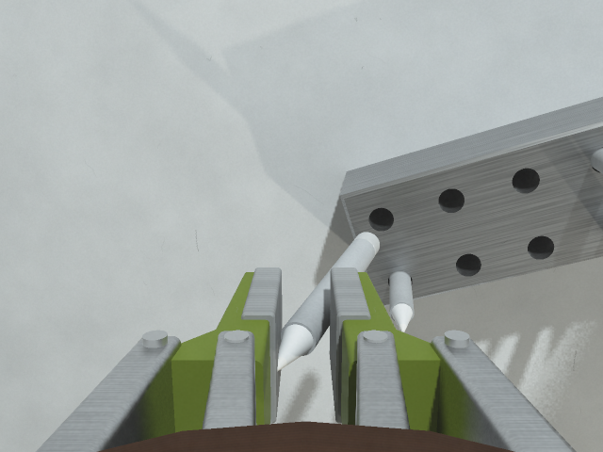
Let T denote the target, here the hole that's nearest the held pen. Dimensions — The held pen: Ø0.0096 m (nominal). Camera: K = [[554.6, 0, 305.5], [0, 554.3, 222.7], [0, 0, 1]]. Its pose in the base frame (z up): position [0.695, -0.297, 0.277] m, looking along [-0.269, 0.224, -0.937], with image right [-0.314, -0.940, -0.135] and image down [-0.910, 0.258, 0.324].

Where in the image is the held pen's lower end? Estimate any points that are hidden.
(367, 243)

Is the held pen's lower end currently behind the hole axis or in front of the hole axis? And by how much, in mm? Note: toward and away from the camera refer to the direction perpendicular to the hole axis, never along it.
2.2 mm in front

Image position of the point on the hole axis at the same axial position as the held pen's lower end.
(380, 249)

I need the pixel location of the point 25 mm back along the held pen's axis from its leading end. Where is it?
(349, 267)

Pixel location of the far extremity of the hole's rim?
(380, 231)

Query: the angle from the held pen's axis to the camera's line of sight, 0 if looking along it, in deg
24

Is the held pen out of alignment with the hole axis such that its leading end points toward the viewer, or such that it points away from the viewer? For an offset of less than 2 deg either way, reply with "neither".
neither

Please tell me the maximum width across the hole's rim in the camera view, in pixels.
25

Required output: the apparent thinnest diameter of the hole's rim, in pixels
23

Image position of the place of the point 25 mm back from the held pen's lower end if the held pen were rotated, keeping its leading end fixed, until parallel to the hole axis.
(365, 270)

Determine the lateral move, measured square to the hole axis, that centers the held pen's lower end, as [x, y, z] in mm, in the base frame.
[-3.7, -3.9, 0.0]

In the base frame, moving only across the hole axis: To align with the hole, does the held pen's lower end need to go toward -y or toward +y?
-y

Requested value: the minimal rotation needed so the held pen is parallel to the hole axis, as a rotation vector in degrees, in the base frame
[11, -4, 0]

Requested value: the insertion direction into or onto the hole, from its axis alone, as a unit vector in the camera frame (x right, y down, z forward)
[0.13, -0.32, 0.94]

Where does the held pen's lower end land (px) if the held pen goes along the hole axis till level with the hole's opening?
(370, 214)

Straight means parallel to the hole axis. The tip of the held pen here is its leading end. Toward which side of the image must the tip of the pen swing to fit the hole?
Left

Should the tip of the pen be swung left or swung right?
It should be swung left.

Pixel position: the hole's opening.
(381, 219)

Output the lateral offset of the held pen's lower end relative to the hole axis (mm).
5.3
